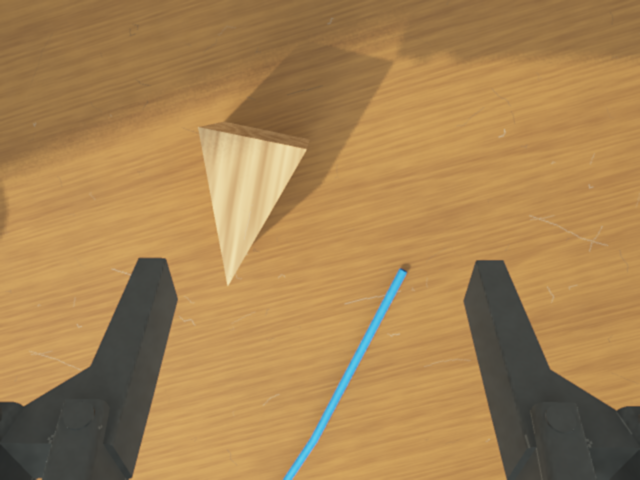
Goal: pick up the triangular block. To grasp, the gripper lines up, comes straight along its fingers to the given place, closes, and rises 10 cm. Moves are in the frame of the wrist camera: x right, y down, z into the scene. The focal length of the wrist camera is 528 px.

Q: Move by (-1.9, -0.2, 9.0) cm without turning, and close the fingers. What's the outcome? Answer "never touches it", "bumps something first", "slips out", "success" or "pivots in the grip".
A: success
